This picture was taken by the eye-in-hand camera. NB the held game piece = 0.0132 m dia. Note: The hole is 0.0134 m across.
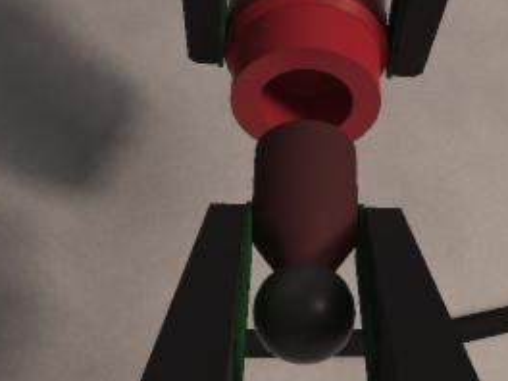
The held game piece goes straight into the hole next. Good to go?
Not yet. Move the held game piece 3.2 mm to the far side. Then push it straight in.
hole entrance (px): [305, 103]
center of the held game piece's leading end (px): [305, 151]
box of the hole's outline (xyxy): [257, 68, 353, 135]
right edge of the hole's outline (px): [353, 104]
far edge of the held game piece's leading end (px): [305, 181]
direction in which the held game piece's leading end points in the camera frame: [0.01, -0.77, 0.64]
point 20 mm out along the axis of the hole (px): [304, 215]
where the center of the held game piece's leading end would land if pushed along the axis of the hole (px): [306, 87]
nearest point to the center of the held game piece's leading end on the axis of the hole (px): [304, 167]
